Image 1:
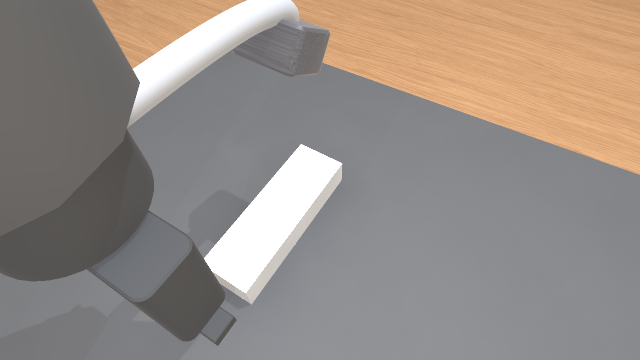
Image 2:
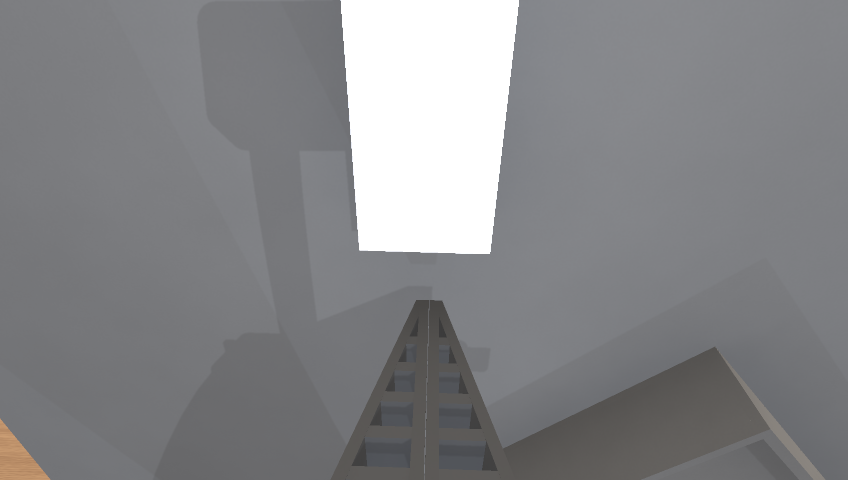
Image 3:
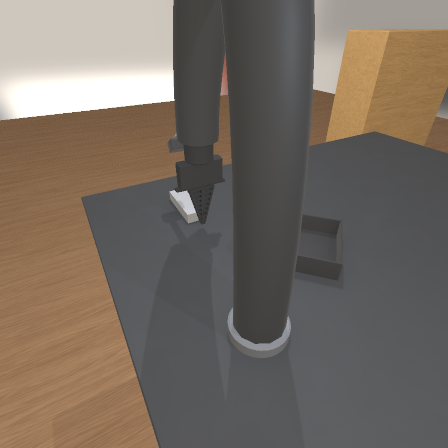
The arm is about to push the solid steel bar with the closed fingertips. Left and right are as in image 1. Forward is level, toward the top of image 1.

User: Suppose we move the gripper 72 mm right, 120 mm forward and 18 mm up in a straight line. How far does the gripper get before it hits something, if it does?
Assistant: About 27 mm
